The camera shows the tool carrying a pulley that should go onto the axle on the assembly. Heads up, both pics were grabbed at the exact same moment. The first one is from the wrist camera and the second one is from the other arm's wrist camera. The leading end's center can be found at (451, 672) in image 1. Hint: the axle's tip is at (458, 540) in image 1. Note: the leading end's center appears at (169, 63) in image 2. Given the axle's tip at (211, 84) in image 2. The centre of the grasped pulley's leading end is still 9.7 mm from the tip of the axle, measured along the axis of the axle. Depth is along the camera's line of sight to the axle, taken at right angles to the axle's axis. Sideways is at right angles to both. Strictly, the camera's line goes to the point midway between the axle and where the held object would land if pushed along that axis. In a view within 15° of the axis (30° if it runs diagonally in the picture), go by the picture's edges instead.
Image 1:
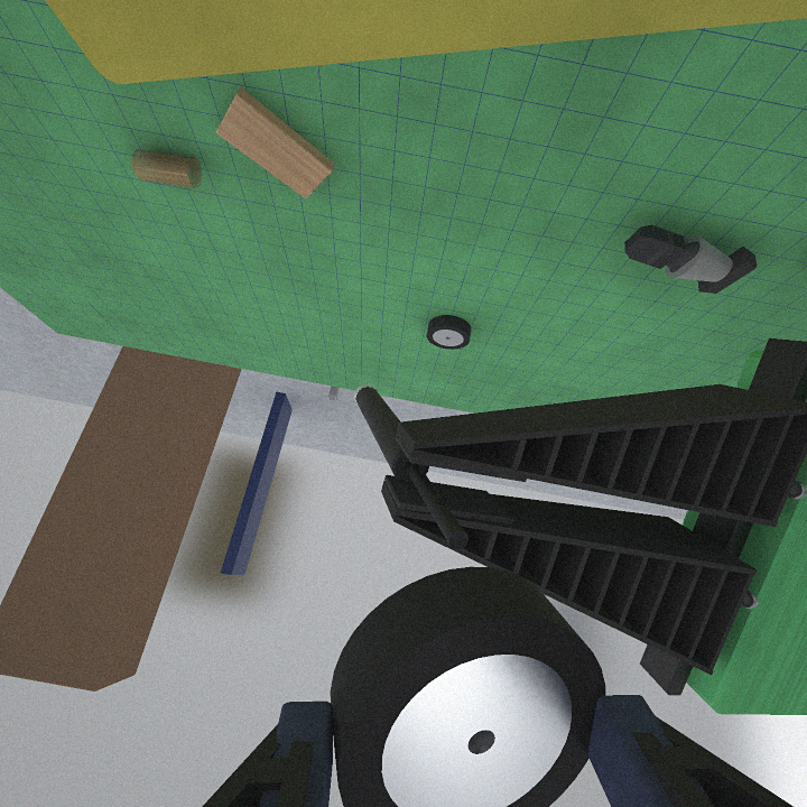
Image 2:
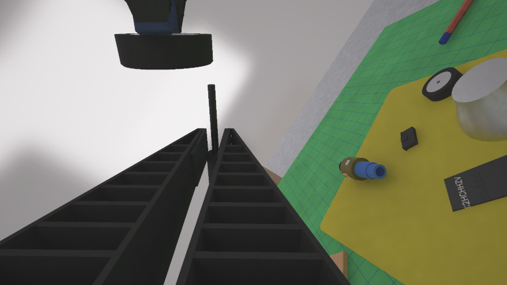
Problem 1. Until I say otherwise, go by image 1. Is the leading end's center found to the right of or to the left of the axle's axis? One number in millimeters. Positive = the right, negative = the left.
-11.0

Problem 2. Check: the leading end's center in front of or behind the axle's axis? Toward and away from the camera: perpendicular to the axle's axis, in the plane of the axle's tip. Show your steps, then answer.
Image 1: leading end at (451, 672), axle at (458, 540)
Image 2: leading end at (169, 63), axle at (211, 84)
Let g be the gap along the axis, d the offset away from image 1's camera, and s the offset to the right in image 1
s ≈ -11.0 mm
In image 1 it looks 16.4 mm out along the axis: 0.59 g + 0.8 d + 0.09 s = 16.4
In image 2 it looks 10.0 mm out along the axis: 0.98 g - 0.09 d - 0.16 s = 10.0
Solving: g = 9.7 mm, d = 14.6 mm
Answer: behind
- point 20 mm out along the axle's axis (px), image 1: (508, 618)
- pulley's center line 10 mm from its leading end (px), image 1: (475, 728)
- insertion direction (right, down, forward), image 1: [-0.22, -0.23, 0.95]
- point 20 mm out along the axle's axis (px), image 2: (208, 38)
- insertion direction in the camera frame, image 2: [0.00, 0.91, 0.42]
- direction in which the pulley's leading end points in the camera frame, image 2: [-0.01, 0.90, 0.44]
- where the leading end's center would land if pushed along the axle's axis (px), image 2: (172, 84)
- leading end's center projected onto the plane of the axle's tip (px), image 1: (434, 630)
